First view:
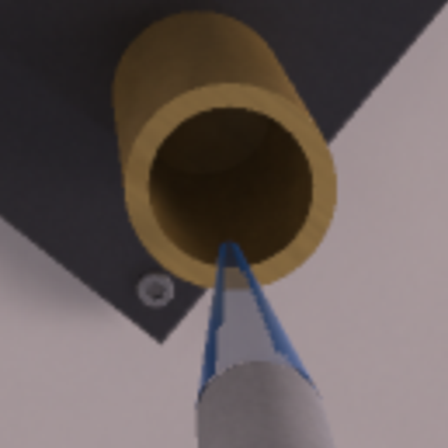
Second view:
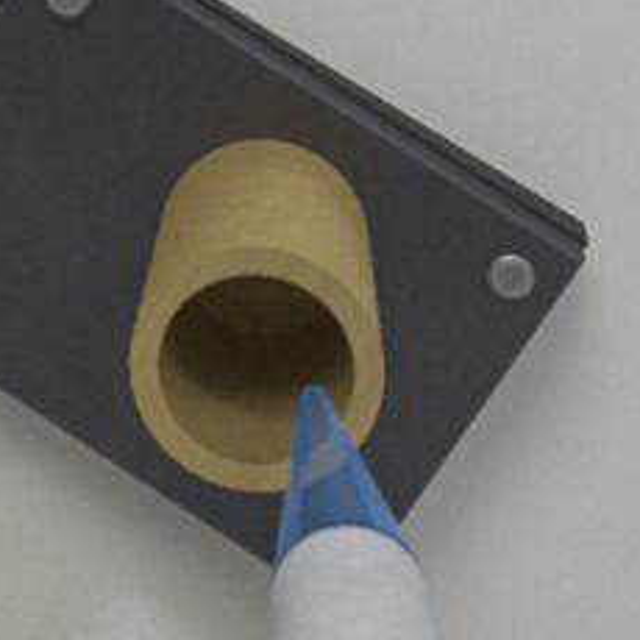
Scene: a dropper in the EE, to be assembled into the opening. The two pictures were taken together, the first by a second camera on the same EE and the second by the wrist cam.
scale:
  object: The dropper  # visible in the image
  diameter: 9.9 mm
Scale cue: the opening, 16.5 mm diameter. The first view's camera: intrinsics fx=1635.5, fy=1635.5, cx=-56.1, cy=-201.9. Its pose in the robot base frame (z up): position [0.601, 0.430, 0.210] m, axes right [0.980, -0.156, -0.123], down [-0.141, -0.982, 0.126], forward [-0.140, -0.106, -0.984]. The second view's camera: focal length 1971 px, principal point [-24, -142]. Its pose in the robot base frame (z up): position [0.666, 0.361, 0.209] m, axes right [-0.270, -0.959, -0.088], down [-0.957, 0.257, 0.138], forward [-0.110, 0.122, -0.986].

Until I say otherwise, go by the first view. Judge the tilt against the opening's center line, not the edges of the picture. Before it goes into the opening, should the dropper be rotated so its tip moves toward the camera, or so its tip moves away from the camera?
It should be rotated so its tip moves away from the camera.
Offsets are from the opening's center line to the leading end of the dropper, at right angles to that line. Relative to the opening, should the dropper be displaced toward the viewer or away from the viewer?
Toward the viewer
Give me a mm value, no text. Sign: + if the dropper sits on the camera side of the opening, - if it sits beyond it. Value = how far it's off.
-4
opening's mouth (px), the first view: [230, 187]
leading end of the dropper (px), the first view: [229, 251]
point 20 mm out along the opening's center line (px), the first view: [253, 254]
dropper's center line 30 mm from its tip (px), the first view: [256, 399]
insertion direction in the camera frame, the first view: [0.07, -0.06, 1.00]
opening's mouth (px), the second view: [255, 369]
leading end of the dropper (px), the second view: [313, 396]
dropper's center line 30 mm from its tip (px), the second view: [344, 573]
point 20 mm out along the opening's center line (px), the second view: [250, 464]
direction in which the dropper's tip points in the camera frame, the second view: [0.10, -0.12, 0.99]
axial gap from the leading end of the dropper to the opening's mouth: 5 mm
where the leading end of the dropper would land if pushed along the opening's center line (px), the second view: [313, 373]
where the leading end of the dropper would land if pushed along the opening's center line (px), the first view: [223, 233]
